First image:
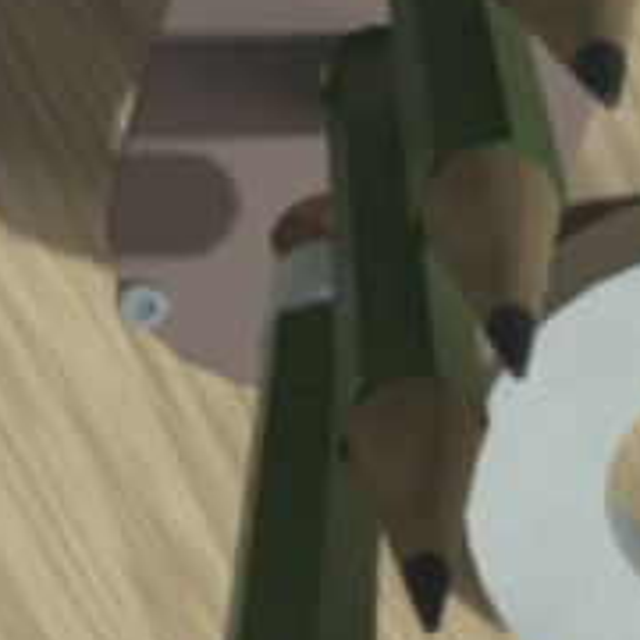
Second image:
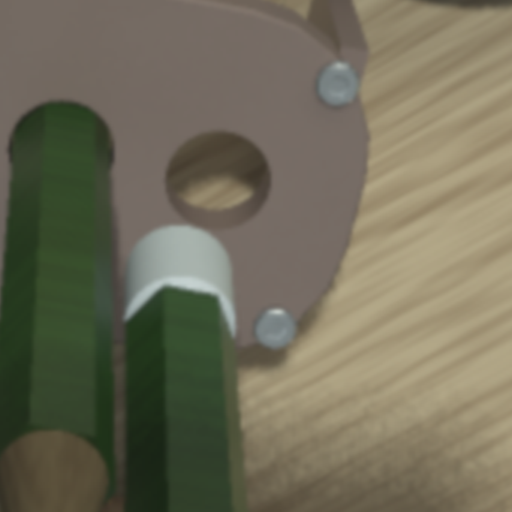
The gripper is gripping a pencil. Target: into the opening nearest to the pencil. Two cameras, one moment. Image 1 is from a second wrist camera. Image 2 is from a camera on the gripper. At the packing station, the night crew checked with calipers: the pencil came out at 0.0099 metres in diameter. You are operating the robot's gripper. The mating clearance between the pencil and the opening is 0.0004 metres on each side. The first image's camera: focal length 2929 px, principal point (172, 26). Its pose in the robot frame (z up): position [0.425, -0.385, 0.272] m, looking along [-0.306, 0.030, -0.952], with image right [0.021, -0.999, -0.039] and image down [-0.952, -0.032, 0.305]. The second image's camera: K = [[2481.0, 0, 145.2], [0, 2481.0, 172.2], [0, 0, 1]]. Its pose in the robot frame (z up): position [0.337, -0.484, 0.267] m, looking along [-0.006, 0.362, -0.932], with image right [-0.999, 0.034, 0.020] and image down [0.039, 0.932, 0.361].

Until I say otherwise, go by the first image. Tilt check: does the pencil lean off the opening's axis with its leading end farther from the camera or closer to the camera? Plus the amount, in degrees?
Farther, 1°
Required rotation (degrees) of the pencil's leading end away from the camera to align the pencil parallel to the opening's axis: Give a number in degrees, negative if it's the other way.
-1
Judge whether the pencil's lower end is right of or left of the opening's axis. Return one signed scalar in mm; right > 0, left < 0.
-0.2
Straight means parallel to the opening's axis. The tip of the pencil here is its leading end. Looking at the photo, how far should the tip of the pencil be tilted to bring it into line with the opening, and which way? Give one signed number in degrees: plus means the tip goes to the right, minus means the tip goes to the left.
-2°
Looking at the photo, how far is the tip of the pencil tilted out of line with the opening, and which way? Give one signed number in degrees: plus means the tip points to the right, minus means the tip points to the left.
2°
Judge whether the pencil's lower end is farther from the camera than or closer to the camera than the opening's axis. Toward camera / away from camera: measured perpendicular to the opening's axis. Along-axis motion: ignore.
Closer
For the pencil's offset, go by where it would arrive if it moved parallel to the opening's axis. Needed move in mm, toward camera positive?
-4.7 mm
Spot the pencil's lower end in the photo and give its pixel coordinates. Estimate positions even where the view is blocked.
(328, 294)
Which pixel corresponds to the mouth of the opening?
(329, 250)
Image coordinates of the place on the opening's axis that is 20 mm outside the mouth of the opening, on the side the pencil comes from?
(332, 343)
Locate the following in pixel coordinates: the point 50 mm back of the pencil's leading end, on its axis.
(303, 584)
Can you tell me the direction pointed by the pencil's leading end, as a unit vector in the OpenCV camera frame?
[0.08, -0.29, 0.95]
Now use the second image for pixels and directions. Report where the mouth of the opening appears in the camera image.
(217, 180)
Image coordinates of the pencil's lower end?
(178, 269)
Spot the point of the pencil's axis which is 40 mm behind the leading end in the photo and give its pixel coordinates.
(186, 491)
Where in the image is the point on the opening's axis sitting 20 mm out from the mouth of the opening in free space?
(228, 258)
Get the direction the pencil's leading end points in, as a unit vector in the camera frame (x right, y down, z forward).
[0.00, -0.40, 0.92]
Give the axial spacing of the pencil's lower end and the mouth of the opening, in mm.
20.9 mm
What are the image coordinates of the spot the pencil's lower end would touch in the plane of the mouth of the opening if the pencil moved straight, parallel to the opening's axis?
(171, 187)
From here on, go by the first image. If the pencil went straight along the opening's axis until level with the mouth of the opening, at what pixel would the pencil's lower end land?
(325, 200)
